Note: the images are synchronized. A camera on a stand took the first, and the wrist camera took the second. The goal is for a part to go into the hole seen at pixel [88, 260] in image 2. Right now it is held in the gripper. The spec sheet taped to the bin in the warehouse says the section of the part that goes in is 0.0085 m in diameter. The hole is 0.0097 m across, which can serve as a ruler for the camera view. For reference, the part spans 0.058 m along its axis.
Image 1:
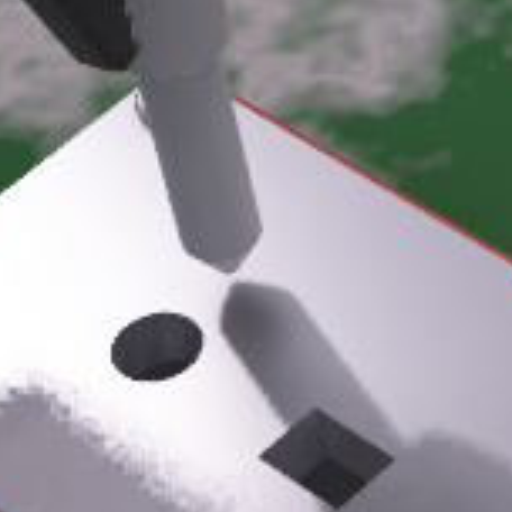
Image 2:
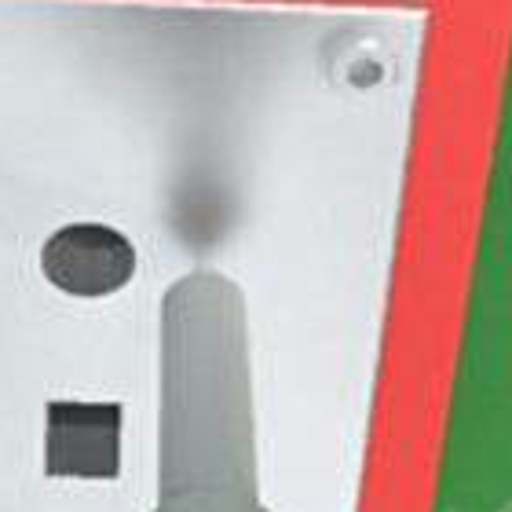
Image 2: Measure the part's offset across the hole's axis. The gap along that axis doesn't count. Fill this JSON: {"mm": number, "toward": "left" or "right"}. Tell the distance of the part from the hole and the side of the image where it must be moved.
{"mm": 11.4, "toward": "left"}
